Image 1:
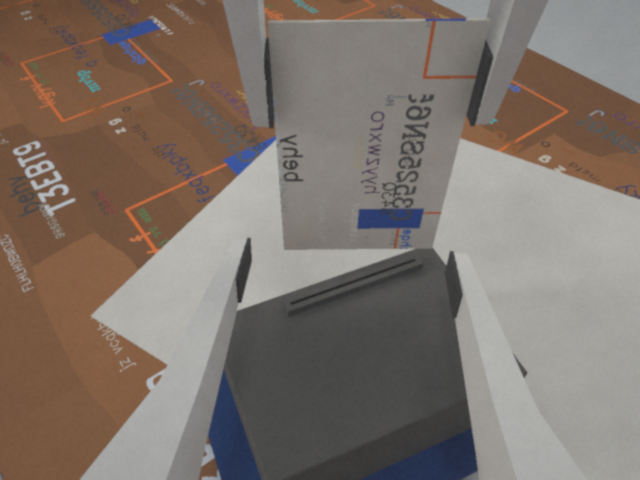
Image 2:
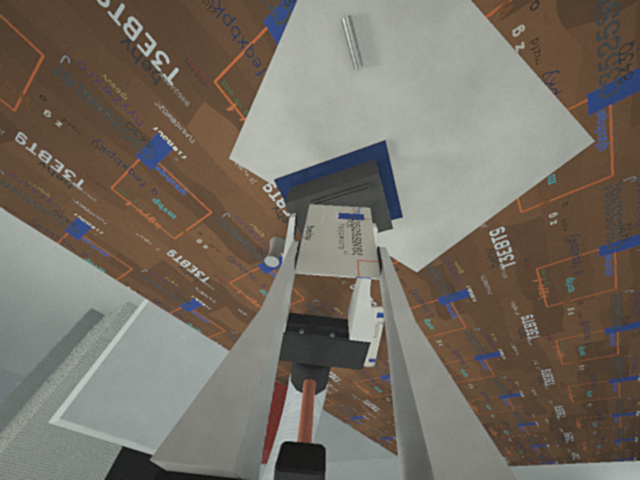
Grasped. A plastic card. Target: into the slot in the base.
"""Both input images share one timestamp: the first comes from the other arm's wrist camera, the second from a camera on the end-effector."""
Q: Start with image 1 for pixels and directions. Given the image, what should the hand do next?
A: Twist the plastic card 23° counterclockwise, as seen from its rear end. Then push it straight in.
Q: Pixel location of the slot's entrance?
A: (354, 281)
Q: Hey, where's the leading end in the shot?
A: (357, 248)
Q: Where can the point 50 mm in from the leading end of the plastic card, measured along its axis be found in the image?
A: (368, 138)
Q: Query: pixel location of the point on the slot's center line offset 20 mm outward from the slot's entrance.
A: (357, 248)
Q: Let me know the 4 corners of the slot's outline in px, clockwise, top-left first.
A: (292, 301), (412, 259), (414, 261), (293, 304)
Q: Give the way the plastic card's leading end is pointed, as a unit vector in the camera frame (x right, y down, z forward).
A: [0.01, 0.66, 0.75]
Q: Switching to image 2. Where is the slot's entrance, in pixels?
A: (340, 195)
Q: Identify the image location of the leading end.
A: (339, 206)
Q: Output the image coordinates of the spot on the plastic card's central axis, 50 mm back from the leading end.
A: (338, 240)
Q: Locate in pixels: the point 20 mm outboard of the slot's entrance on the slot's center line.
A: (339, 206)
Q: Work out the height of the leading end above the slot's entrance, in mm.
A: 20 mm
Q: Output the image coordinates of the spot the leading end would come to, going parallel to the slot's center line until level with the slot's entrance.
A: (340, 195)
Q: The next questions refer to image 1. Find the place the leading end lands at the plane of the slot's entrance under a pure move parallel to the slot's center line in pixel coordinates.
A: (354, 281)
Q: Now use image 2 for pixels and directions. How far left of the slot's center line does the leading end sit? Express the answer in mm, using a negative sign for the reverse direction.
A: 0
